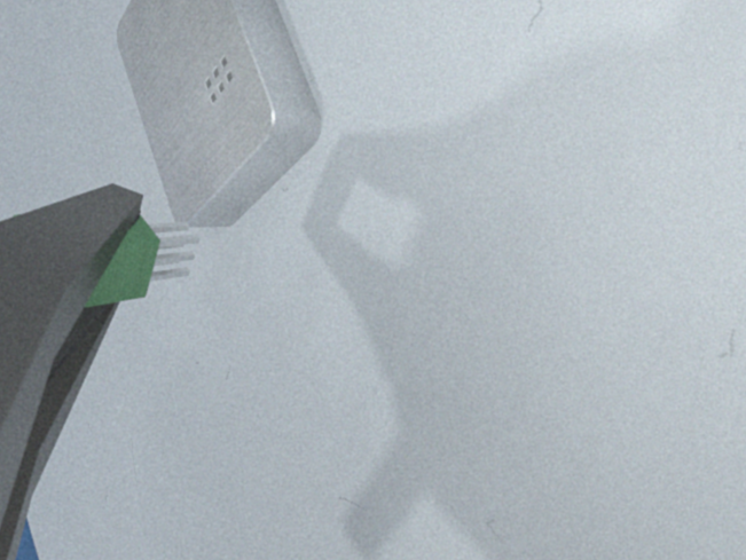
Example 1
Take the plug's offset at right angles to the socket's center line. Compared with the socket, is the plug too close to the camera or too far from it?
Too close
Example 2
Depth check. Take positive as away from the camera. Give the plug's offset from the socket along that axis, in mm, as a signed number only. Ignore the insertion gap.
-21
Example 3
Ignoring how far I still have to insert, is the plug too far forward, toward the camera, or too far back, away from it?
It's too far forward.
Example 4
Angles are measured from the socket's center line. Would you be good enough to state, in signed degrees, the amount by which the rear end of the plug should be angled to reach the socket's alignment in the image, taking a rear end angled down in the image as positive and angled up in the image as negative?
-3.0°
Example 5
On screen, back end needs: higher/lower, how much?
Higher, 3.0°
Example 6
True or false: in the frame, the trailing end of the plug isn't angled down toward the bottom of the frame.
False
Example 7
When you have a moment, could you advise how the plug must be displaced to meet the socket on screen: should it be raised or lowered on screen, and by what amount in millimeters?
Raised, 31 mm
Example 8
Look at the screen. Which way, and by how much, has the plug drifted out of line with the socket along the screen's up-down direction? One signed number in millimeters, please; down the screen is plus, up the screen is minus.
+31 mm
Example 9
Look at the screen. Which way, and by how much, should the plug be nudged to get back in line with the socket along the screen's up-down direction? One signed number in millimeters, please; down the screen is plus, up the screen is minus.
-31 mm
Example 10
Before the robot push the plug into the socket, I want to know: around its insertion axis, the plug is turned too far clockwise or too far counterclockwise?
Too far counterclockwise
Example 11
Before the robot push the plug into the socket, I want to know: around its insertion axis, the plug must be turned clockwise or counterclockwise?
Clockwise
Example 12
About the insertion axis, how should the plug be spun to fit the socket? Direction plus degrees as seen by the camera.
CW 25.8°
